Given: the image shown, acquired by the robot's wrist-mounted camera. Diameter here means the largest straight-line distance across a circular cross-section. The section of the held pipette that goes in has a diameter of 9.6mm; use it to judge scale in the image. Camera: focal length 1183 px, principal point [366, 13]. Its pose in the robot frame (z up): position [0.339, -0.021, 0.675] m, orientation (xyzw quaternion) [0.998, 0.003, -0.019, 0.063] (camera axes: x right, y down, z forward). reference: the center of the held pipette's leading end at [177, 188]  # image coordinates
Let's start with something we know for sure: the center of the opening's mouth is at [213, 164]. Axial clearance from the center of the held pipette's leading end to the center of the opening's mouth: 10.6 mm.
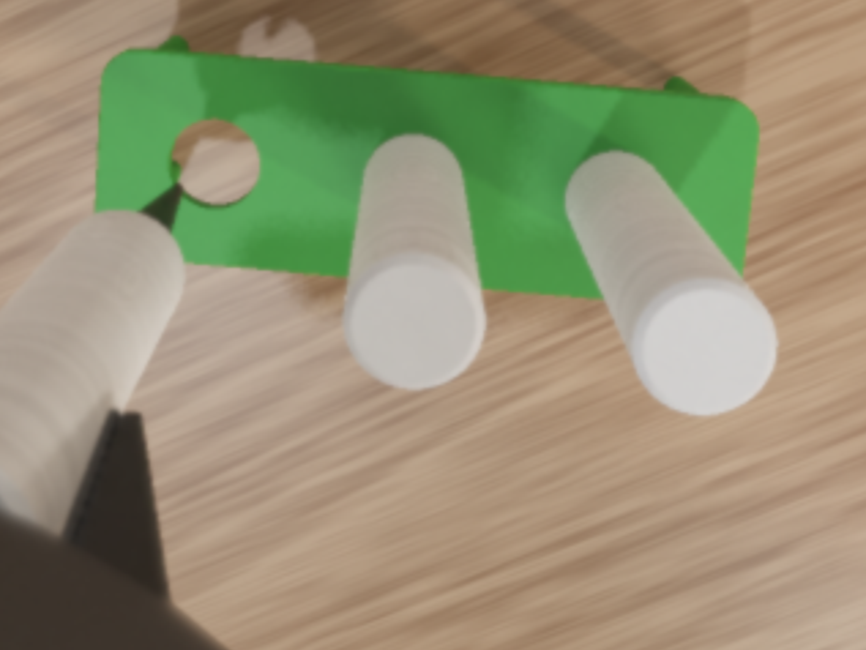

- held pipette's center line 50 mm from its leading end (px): [97, 306]
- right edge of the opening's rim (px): [259, 165]
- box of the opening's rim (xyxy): [168, 119, 259, 209]
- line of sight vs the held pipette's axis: 19°
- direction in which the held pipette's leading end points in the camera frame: [0.03, -0.13, 0.99]
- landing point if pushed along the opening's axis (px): [190, 171]
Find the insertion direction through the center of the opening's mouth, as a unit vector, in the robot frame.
[0.00, 0.00, -1.00]
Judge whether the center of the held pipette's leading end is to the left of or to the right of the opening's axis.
left
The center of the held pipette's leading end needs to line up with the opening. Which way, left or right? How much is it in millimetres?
right, 4.0 mm
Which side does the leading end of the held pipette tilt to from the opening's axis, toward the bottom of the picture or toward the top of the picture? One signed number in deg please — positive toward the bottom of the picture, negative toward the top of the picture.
0
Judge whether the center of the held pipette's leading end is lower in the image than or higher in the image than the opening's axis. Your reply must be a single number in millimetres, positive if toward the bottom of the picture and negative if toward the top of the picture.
1.2
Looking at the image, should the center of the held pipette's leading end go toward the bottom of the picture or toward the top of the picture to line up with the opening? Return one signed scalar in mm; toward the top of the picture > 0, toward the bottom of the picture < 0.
1.2
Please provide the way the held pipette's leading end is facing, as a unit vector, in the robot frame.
[-0.01, 0.00, -1.00]
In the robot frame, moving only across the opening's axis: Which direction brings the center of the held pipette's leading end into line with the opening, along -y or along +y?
+y
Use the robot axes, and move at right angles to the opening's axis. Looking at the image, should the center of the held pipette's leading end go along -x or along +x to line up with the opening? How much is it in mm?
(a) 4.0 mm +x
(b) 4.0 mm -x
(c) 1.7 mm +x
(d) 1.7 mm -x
a
